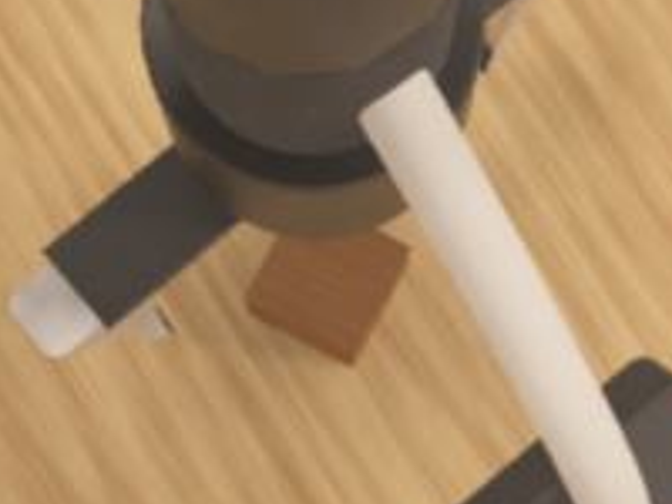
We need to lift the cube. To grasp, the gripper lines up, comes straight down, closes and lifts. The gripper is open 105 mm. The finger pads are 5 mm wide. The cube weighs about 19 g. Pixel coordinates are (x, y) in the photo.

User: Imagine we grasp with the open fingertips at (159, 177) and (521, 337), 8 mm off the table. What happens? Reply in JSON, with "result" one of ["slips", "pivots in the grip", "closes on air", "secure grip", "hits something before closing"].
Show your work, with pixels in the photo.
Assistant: Way in: clear.
The fingers overlap it by 24 mm from their tips.
Width at the pads: 31 mm
Once gripped, the pads press on it head-on.
Weight: about 19 g
Center of mass: (327, 281), 8 mm horizontally from the middle of where it's gripped
The pads can hold that.
Answer: {"result": "secure grip"}
